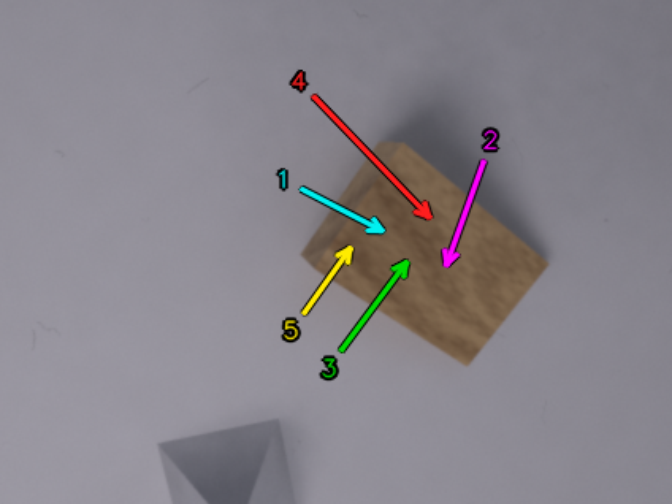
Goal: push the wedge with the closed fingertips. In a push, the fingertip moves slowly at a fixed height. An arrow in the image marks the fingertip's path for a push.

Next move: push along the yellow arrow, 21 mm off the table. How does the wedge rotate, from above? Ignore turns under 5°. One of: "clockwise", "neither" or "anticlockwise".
clockwise
